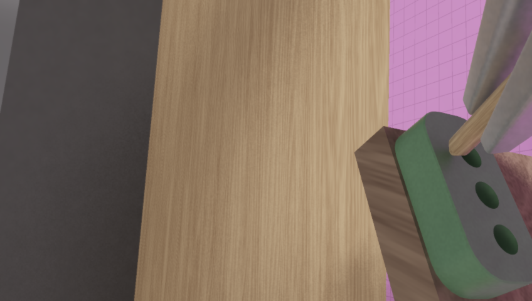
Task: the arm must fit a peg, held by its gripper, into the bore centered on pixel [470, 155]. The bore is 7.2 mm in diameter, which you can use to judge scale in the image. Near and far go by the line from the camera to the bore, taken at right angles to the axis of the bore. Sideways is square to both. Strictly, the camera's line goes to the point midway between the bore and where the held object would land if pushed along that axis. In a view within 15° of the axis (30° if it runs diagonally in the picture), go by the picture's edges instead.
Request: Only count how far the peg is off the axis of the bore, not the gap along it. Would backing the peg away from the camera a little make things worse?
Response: No
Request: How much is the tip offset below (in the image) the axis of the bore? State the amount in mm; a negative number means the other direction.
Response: -2.9
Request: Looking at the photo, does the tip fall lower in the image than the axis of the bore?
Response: No
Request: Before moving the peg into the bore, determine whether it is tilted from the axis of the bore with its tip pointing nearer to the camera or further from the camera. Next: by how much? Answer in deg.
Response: 21 degrees further
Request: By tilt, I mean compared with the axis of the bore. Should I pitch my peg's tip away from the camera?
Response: No.
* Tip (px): (453, 151)
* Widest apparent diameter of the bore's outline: 30 px
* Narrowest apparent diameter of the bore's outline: 15 px
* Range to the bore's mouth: 12.8 cm
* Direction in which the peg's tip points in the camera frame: [-0.11, 0.46, 0.88]
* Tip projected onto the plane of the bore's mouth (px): (452, 152)
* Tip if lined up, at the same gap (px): (471, 153)
